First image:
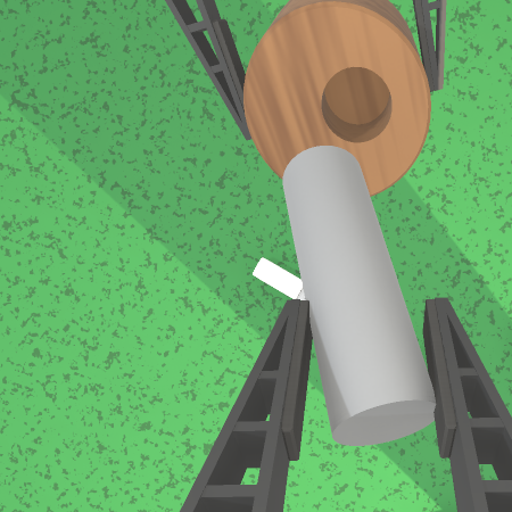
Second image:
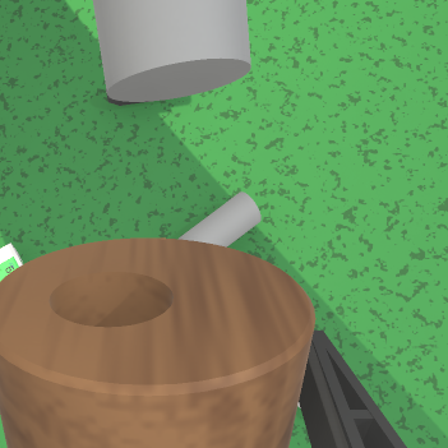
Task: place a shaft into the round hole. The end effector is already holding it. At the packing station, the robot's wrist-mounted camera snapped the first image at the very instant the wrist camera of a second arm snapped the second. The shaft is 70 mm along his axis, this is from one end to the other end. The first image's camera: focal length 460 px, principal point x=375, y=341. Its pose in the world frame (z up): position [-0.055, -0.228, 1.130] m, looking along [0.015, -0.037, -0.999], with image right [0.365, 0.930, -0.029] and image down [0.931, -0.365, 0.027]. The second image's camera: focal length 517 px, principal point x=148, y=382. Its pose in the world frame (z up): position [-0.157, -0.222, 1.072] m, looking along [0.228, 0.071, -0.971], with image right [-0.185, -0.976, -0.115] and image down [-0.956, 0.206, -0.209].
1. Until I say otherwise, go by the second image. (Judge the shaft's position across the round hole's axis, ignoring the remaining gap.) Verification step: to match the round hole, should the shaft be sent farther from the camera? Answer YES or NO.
NO

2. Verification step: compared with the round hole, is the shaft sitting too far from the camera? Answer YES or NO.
YES

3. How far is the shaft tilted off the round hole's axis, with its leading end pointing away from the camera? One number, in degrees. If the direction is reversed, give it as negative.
-18

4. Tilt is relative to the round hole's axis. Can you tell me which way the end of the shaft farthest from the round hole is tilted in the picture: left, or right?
Left

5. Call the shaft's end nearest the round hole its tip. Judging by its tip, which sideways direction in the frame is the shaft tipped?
Right

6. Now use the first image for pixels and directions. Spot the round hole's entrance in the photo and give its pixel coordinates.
x=356, y=106

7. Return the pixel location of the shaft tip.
x=322, y=180

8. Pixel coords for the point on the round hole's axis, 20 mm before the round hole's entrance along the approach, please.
x=356, y=131

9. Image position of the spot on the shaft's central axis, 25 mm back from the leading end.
x=341, y=250

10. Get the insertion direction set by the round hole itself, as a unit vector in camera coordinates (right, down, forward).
[-0.02, -0.70, 0.72]

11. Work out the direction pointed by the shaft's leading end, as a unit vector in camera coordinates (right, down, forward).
[-0.23, -0.84, 0.49]

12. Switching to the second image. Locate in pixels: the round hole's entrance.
x=111, y=296

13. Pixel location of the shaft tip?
x=178, y=82

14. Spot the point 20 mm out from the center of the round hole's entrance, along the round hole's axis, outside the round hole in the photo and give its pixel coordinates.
x=106, y=176

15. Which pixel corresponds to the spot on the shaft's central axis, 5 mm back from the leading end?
x=173, y=44

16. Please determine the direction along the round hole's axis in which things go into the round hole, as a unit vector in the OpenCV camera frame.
[0.00, 0.81, 0.58]

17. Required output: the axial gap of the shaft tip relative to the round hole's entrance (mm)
31.7 mm

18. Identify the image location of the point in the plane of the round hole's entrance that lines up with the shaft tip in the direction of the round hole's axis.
x=172, y=281

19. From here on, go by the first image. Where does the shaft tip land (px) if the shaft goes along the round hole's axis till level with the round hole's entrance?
x=329, y=135

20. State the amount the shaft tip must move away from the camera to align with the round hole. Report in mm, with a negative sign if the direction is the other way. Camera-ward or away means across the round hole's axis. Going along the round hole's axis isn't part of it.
-9.7

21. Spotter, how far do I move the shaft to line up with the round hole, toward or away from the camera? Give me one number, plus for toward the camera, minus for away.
+9.7 mm
